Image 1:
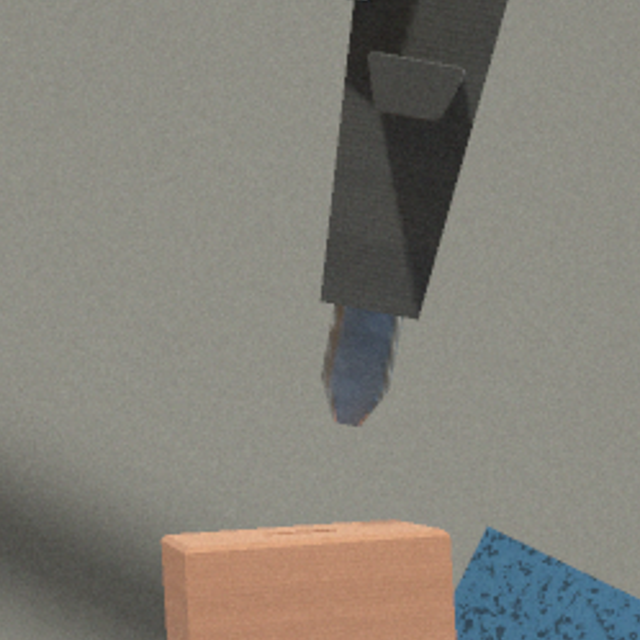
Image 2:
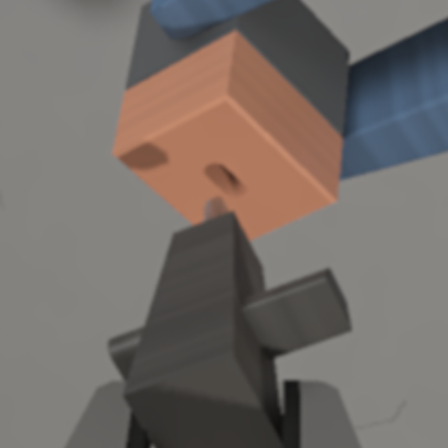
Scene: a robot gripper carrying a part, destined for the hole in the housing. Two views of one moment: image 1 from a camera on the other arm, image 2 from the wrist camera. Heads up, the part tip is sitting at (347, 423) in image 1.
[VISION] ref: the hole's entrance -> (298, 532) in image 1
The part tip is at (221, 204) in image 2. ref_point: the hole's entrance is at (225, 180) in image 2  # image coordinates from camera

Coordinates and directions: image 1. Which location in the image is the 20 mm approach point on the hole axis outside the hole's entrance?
(282, 257)
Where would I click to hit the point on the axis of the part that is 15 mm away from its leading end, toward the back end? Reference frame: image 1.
(387, 214)
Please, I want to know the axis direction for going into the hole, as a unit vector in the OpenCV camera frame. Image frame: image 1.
[0.06, 1.00, 0.03]
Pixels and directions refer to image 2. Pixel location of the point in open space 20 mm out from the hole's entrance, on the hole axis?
(204, 330)
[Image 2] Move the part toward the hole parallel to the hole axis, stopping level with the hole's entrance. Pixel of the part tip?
(229, 148)
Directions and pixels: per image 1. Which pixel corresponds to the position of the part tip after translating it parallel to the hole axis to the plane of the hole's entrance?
(353, 531)
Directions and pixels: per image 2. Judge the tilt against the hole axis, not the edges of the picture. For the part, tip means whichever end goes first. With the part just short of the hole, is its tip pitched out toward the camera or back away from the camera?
Back away from the camera
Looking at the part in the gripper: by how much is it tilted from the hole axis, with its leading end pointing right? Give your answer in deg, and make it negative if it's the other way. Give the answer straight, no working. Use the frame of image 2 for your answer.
-2
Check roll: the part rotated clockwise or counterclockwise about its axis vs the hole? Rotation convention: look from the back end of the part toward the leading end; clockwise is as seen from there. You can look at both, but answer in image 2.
Clockwise
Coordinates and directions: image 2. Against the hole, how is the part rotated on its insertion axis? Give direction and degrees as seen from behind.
Clockwise 13°
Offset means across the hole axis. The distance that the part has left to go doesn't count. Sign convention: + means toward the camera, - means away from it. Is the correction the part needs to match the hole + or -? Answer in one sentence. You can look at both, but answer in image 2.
The correction is -.
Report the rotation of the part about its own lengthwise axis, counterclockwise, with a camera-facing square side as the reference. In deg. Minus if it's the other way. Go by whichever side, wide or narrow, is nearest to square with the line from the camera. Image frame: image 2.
+28
